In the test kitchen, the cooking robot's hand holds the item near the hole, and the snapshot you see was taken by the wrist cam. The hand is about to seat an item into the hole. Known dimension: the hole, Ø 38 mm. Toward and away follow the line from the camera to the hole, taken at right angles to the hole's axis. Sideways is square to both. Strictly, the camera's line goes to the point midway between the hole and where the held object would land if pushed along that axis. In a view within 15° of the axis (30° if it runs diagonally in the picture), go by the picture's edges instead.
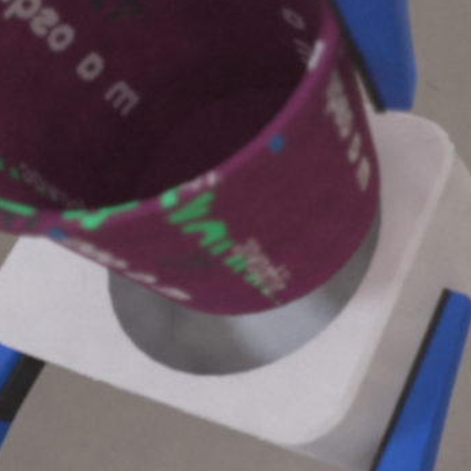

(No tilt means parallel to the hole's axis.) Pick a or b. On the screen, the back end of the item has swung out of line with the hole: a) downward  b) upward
b
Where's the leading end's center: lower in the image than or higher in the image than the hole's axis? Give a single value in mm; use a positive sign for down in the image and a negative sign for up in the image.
-4.7
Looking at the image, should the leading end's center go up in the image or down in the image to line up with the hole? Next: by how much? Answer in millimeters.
4.7 mm down
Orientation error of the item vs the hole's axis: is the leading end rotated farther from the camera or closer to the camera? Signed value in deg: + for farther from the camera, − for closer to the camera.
5.2
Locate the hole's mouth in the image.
[244, 232]
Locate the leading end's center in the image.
[255, 193]
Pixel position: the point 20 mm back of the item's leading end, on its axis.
[196, 119]
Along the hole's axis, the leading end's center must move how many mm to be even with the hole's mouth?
4.0 mm
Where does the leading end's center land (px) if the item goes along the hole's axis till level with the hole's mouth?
[268, 205]
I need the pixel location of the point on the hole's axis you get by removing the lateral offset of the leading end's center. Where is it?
[229, 221]
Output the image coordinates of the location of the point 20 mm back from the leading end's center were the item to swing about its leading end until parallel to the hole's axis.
[175, 121]
